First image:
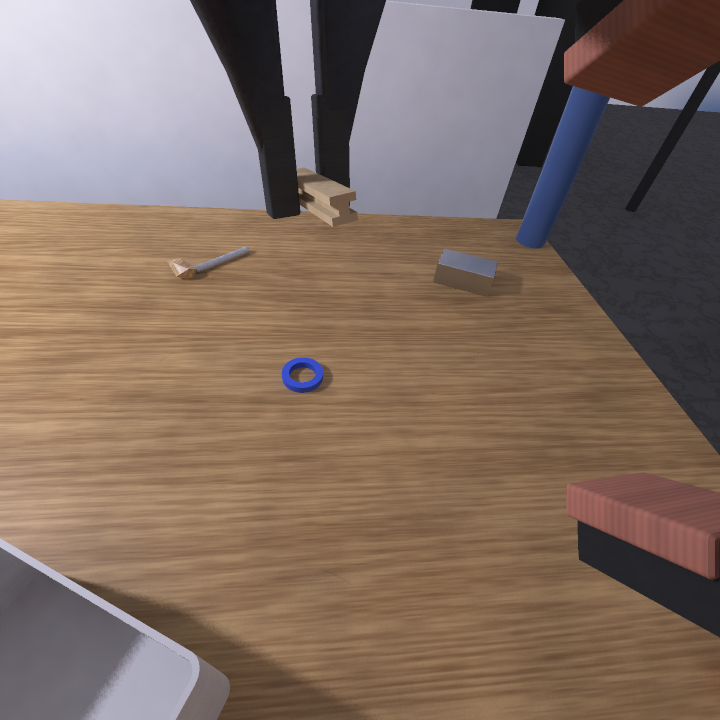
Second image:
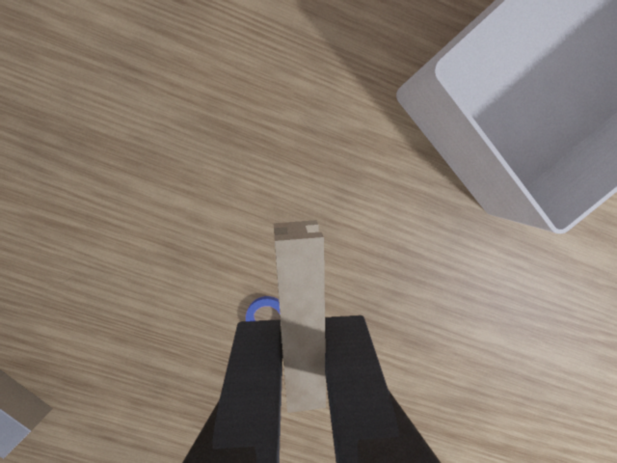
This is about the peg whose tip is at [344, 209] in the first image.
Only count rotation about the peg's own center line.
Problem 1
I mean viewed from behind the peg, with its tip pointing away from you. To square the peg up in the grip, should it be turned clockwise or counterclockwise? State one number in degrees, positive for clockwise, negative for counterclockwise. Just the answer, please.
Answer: -5
